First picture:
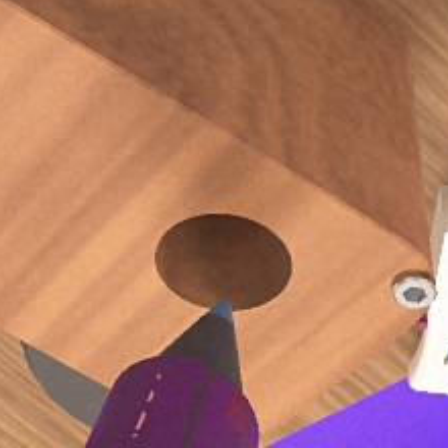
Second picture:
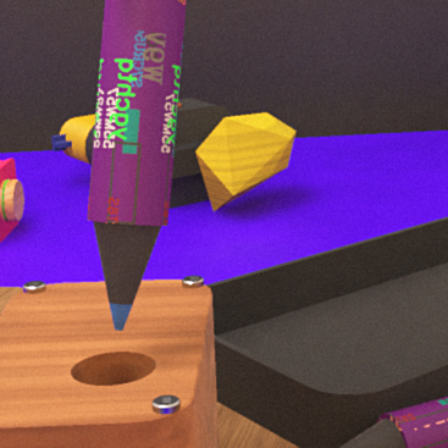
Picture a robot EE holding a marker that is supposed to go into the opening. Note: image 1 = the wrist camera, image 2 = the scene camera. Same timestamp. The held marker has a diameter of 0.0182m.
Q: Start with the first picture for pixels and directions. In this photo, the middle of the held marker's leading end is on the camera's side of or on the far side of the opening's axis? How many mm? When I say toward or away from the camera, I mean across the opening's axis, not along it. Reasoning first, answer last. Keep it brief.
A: The first picture: leading end at (224,306), opening at (222,263)
The second picture: leading end at (118,330), opening at (113,368)
Let g be the gap along the axis, d the offset away from the first picture's camera, and s the offset to the right in the first picture
s ≈ 0.6 mm
In the first picture it looks 5.5 mm out along the axis: 0.72 g + 0.69 d = 5.5
In the second picture it looks 8.4 mm out along the axis: 0.92 g - 0.16 d - 0.36 s = 8.4
Solving: g = 9.1 mm, d = -1.5 mm
So: 1.5 mm to the camera's side
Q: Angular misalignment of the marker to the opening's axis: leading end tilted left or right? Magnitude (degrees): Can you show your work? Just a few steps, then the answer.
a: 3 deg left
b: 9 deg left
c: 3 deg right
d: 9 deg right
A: Leading end at (224,306)
20 mm back along its center line: (190,398)
If it were straight, that would be at (215,432)
The difference has a component of 27.3 px left
At about 8.36 px/mm, that's 27.3 / 8.36 = 3.3 mm
Its rear end leans asin(3.3 / 20) = 9° that way, so its leading end points right
So: d
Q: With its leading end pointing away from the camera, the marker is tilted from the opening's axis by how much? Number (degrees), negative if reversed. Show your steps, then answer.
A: Leading end at (224,306)
20 mm back along its center line: (190,398)
If it were straight, that would be at (215,432)
The difference has a component of 24.8 px towards the camera
At about 5.34 px/mm, that's 24.8 / 5.34 = 4.6 mm
Its rear end leans asin(4.6 / 20) = 13° that way, so its leading end points away from the camera
So: 13
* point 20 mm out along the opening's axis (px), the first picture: (214,379)
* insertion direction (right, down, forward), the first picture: [0.15, -0.55, 0.82]
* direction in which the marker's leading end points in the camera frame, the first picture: [0.31, -0.32, 0.90]
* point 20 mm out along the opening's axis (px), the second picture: (108,285)
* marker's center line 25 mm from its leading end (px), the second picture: (127,220)
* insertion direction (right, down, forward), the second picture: [0.01, 0.97, 0.24]
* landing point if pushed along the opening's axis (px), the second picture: (121,367)
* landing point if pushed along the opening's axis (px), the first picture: (228,256)
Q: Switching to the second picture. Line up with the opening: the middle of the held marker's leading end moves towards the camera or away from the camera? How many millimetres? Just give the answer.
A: 0.1 mm towards
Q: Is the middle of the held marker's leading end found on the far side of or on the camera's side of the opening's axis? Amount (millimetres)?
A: 0.1 mm to the far side
